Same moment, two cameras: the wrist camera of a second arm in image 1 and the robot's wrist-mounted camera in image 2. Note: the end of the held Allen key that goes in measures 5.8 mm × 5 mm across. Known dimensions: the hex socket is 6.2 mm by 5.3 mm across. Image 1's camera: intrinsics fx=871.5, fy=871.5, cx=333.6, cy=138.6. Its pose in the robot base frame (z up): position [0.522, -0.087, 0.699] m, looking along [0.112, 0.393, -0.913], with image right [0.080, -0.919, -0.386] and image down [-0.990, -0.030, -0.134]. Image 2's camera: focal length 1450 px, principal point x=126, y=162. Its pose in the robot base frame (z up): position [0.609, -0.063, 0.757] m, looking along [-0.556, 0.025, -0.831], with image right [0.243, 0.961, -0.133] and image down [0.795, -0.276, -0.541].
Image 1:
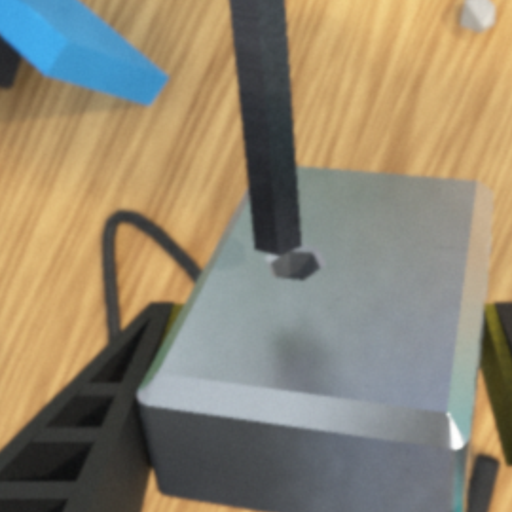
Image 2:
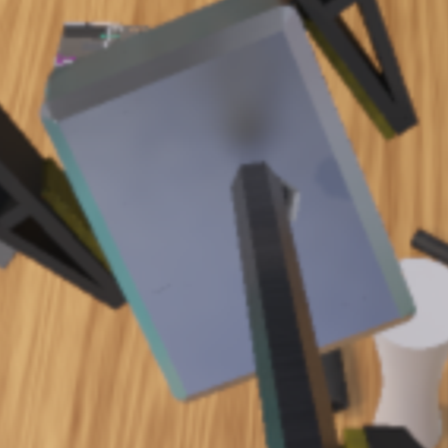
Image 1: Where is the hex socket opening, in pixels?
x=295, y=261
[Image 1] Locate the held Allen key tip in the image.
x=278, y=242
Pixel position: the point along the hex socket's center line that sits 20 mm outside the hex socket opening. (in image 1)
x=283, y=111
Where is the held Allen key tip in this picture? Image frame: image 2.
x=255, y=181
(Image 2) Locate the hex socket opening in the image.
x=271, y=203
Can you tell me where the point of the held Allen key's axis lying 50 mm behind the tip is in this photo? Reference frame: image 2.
x=294, y=402
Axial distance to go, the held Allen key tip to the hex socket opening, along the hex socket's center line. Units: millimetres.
7.5 mm
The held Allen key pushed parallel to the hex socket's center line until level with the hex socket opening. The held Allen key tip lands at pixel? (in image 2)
x=251, y=159
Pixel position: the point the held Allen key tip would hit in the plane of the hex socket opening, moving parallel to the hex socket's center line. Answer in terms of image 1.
x=282, y=296
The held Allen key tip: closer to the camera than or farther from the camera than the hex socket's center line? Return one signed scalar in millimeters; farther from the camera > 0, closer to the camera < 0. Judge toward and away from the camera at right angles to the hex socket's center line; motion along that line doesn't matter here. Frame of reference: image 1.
-6.1
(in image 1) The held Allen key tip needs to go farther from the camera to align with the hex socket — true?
Yes
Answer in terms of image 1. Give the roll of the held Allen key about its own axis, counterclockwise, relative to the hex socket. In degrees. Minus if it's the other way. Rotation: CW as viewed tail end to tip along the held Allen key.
-13.5
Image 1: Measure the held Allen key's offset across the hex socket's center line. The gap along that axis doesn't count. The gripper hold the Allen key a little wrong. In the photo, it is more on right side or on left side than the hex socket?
Left side
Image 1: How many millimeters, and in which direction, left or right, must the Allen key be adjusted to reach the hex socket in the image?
1.7 mm, right
